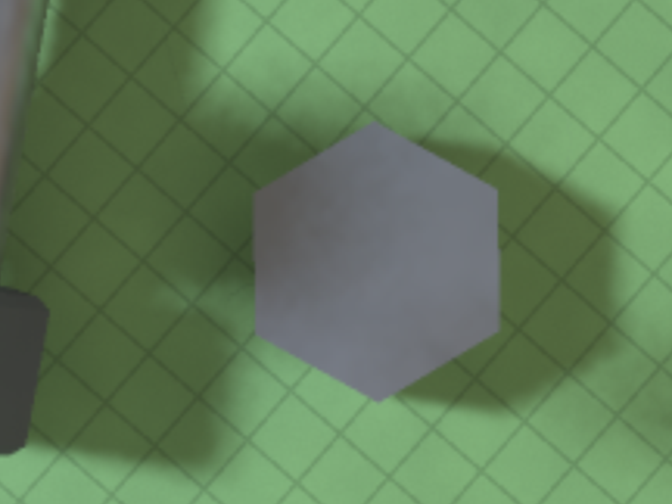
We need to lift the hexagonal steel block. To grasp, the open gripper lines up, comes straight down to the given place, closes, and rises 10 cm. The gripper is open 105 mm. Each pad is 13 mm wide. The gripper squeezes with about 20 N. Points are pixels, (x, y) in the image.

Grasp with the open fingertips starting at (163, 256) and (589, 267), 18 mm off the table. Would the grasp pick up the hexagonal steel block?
Yes.
